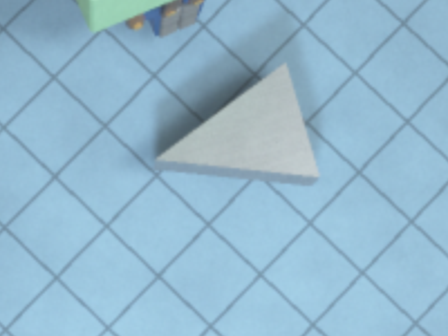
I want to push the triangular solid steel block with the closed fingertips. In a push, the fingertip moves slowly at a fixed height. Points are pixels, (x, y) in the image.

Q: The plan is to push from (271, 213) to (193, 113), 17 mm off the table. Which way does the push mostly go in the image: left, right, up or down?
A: up

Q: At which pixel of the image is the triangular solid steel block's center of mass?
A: (250, 138)

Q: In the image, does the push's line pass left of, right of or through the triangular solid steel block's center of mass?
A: Left of it

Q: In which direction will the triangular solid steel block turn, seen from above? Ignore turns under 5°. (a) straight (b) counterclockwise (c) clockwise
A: c
